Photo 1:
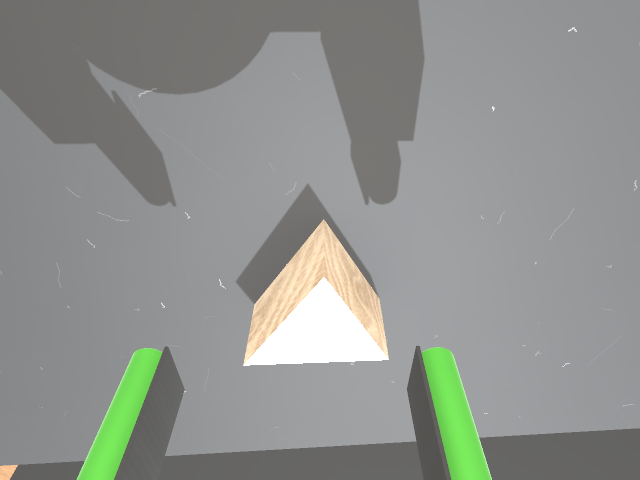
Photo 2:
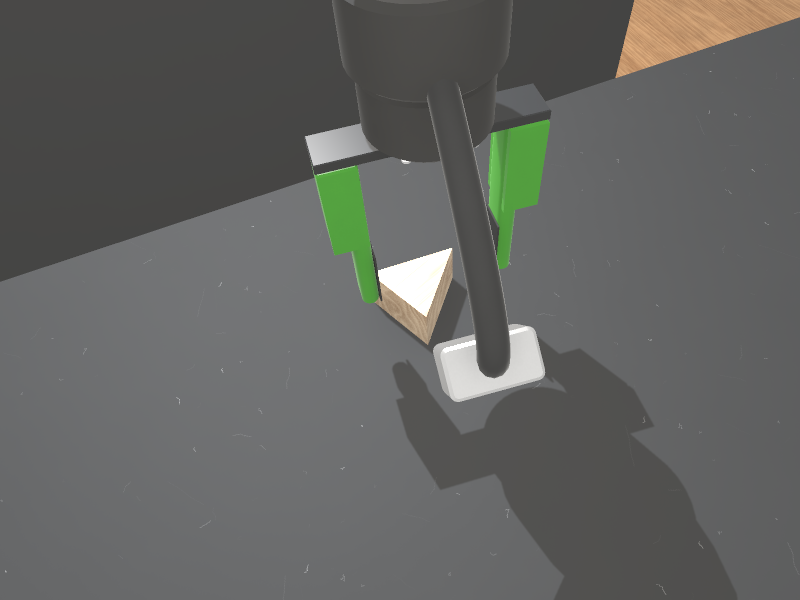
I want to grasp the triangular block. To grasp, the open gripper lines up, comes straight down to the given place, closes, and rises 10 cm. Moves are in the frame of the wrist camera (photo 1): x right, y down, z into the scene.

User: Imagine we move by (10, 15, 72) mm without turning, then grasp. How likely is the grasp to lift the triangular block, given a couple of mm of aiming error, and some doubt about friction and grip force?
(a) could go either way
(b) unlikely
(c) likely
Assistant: b

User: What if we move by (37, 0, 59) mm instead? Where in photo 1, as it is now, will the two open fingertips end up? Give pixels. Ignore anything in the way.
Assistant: (300, 327) and (460, 327)
